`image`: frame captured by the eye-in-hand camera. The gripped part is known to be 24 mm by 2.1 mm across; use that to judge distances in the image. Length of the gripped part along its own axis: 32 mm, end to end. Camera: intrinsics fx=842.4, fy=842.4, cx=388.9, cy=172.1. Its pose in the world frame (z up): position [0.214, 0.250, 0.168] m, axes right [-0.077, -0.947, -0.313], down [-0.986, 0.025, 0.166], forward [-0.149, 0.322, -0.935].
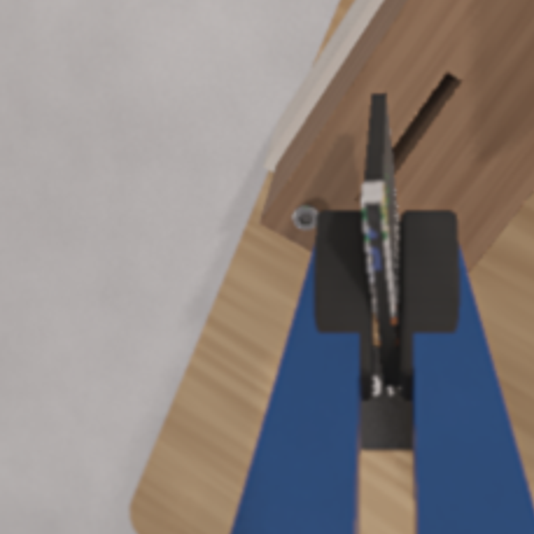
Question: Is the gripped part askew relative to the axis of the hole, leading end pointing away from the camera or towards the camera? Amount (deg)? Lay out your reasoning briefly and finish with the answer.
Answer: Leading end at (386, 172)
30 mm back along its center line: (383, 289)
If it were straight, that would be at (389, 281)
The difference has a component of 7.9 px away from the camera
At about 7.97 px/mm, that's 7.9 / 7.97 = 1.0 mm
Its rear end leans asin(1.0 / 30) = 2° that way, so its leading end points towards the camera
Answer: 2 degrees towards

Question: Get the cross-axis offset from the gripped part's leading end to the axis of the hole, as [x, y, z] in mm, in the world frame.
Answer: [0.7, -3.2, -0.9]

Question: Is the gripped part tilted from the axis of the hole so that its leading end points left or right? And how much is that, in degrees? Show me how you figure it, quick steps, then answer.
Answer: Leading end at (386, 172)
30 mm back along its center line: (383, 289)
If it were straight, that would be at (389, 281)
The difference has a component of 6.7 px left
At about 9.19 px/mm, that's 6.7 / 9.19 = 0.7 mm
Its rear end leans asin(0.7 / 30) = 1° that way, so its leading end points right
Answer: 1 degree right

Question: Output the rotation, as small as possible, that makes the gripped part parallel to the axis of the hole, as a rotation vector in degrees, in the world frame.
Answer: [1, 2, 1]

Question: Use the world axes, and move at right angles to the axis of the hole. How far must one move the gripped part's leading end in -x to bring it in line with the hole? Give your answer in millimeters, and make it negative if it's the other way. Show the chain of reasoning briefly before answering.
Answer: Move right ≈ 3.3 mm, along [-0.02, -0.95, -0.31]
Move away from the camera ≈ -0.8 mm, along [-0.97, 0.10, -0.23]
x: 3.3 × -0.02 + -0.8 × -0.97 = 0.7 mm
Answer: -0.7

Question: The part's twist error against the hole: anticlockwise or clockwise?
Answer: The twist error is anticlockwise.

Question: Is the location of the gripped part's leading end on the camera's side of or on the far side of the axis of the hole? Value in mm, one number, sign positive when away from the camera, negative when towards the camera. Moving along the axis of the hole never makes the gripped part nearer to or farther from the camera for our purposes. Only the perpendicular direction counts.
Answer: +0.8

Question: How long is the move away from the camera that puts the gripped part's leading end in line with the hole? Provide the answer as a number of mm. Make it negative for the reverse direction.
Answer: -0.8

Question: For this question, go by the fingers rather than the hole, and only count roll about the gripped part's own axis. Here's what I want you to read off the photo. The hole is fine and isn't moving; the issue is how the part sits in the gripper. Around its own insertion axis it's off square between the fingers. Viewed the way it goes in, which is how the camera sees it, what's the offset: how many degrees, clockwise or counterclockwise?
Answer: 5 degrees counterclockwise

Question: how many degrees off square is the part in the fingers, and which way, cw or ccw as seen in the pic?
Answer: 5° ccw

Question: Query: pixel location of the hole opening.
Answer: (407, 142)

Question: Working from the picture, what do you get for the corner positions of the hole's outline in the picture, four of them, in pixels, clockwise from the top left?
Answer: (447, 71), (462, 81), (371, 208), (356, 199)

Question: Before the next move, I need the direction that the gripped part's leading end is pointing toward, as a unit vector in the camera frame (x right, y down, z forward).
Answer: [0.01, -0.42, 0.91]

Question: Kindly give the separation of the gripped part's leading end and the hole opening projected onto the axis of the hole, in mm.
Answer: 9.5

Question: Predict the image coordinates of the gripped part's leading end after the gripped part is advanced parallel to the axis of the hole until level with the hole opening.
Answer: (386, 148)

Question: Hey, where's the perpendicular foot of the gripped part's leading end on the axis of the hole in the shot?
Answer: (410, 166)
